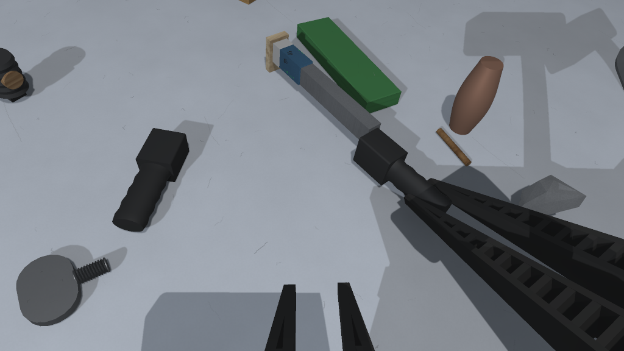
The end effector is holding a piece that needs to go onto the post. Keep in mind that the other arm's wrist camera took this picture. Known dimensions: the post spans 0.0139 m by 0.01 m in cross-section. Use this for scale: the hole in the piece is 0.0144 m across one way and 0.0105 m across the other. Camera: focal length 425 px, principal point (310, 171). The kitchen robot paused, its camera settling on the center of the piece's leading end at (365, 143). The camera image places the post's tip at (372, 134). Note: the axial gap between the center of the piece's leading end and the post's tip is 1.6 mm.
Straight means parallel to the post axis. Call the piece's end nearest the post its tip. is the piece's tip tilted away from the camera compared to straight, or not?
no
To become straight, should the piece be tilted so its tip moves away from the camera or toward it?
It should be tilted so its tip moves away from the camera.
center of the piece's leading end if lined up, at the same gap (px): (374, 135)
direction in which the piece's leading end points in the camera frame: [-0.64, -0.63, 0.43]
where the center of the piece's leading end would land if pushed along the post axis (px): (363, 142)
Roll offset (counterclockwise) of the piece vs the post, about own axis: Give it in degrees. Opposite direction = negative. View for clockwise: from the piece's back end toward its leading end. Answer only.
-2
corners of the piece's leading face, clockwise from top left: (359, 137), (378, 126), (370, 149), (352, 160)
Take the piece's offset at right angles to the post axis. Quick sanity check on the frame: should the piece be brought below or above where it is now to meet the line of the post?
Above
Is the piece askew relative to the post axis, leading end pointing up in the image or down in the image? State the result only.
down
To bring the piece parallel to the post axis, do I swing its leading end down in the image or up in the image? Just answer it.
up
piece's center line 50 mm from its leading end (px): (427, 198)
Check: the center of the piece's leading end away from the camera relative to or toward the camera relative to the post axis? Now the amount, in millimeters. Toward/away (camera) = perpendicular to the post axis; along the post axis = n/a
toward, 2.2 mm
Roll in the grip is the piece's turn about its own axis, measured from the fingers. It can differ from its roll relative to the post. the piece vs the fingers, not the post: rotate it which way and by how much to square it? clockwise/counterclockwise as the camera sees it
counterclockwise, 12°
